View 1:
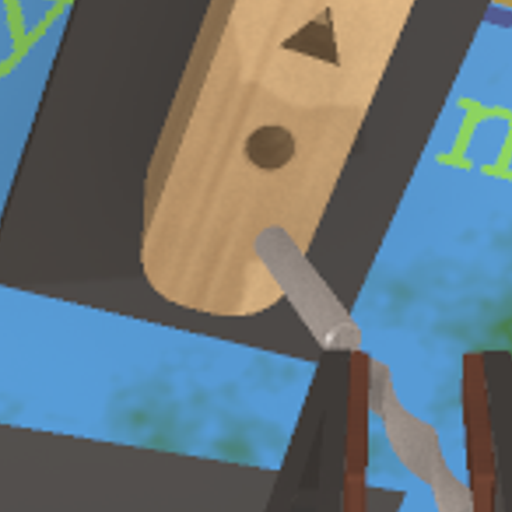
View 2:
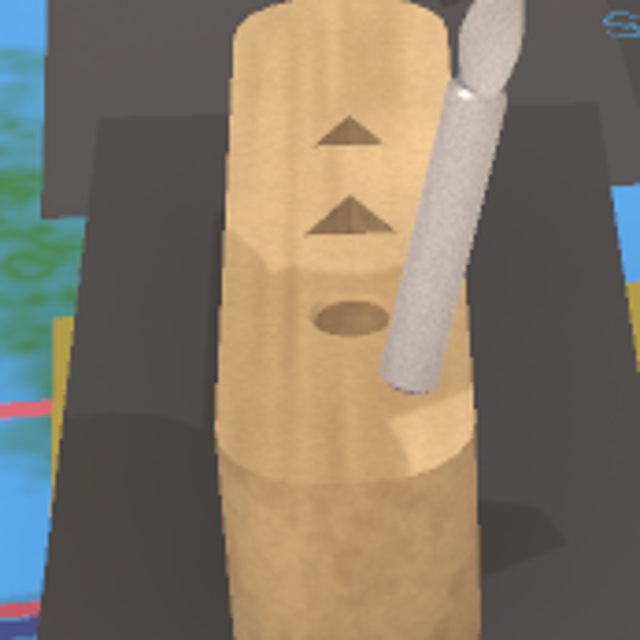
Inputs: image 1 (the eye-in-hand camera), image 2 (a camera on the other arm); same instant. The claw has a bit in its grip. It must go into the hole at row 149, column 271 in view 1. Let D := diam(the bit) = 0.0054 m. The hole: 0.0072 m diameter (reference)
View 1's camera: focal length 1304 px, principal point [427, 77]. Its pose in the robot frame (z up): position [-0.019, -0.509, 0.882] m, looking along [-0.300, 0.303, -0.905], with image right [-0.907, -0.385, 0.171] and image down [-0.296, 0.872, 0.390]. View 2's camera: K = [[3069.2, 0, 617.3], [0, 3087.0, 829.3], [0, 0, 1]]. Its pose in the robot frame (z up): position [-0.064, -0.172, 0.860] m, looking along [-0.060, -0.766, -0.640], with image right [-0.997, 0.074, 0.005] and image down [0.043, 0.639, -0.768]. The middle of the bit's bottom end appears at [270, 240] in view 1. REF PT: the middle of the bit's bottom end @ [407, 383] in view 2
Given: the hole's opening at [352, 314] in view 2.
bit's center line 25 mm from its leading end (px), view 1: [332, 326]
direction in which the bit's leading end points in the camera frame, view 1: [-0.44, -0.36, 0.82]
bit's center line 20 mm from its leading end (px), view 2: [455, 183]
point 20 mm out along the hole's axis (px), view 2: [341, 123]
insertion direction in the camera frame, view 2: [-0.01, 0.77, 0.64]
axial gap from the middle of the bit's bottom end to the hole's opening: 0.7 mm
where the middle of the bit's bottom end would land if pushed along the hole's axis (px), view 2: [407, 390]
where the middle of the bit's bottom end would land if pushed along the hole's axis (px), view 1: [270, 238]
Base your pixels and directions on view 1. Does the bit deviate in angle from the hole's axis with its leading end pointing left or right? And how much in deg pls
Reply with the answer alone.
16° left
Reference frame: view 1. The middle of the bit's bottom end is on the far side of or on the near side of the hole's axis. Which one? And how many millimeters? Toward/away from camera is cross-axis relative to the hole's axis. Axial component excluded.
14.8 mm to the far side
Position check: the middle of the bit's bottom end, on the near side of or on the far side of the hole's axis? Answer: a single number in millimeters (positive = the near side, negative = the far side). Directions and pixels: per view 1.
-14.8
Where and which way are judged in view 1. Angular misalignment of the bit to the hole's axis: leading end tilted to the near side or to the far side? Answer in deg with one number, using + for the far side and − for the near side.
-1
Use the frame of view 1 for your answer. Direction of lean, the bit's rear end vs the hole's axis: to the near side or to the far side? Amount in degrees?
1° to the far side
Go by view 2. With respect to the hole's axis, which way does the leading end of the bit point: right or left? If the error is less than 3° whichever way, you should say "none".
left
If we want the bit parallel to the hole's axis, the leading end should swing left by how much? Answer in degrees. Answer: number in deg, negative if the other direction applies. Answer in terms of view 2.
-15
